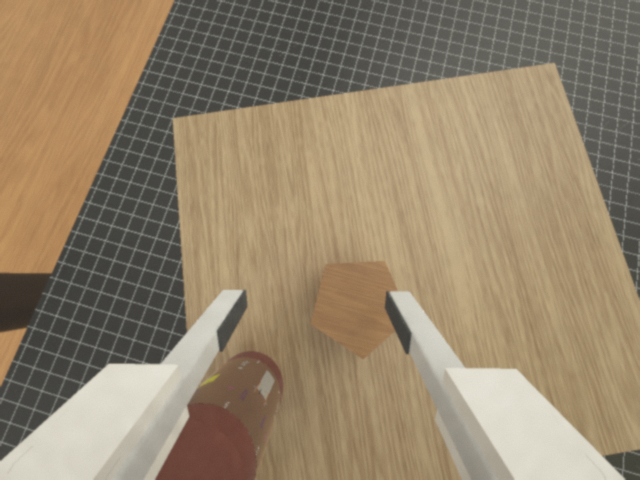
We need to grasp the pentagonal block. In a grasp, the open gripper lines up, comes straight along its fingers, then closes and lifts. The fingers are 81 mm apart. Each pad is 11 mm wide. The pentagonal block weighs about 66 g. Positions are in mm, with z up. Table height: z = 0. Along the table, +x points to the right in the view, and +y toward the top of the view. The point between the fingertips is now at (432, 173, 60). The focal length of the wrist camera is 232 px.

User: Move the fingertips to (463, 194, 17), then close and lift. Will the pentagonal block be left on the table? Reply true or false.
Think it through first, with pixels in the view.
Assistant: Open fingertips: (305, 265) and (408, 266)
Their height above the table: 17 mm
Way in: clear.
The fingers overlap it by 25 mm from their tips.
Width at the pads: 51 mm
Once gripped, the pads press on it about 20° from head-on.
Weight: about 66 g
Center of mass: (354, 301)
The pads can hold that.
Answer: false

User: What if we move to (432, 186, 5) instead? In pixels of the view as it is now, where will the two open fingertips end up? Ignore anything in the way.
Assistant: (268, 274) and (366, 275)

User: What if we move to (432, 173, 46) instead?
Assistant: (254, 295) and (379, 297)
